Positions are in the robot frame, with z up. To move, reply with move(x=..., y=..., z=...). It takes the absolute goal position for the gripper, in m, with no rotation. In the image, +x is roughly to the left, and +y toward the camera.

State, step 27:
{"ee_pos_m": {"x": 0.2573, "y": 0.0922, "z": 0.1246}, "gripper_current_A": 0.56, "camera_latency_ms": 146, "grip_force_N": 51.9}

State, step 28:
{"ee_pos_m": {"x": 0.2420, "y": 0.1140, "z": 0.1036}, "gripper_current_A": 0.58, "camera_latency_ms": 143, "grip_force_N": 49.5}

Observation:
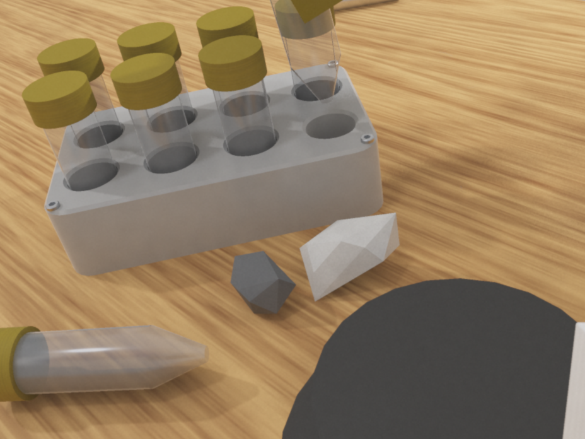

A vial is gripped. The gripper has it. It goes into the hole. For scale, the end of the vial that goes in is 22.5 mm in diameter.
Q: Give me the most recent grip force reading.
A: 49.5 N

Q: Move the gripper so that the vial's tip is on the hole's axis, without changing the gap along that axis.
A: move(x=0.2421, y=0.1138, z=0.1036)

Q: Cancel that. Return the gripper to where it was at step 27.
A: move(x=0.2573, y=0.0922, z=0.1246)
